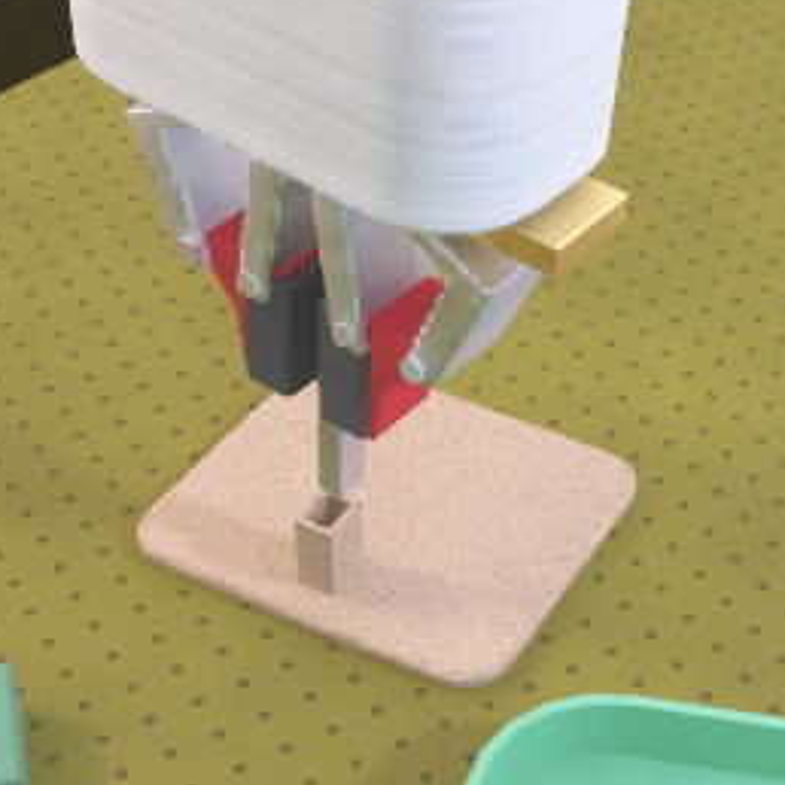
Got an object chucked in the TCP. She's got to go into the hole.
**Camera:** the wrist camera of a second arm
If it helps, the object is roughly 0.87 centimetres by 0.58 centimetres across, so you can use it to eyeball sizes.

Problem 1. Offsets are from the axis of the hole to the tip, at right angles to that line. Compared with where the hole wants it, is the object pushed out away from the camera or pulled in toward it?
Pushed out

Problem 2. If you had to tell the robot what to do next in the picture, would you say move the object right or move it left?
I'd say move it left.

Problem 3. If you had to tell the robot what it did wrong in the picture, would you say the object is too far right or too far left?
I'd say it's too far right.
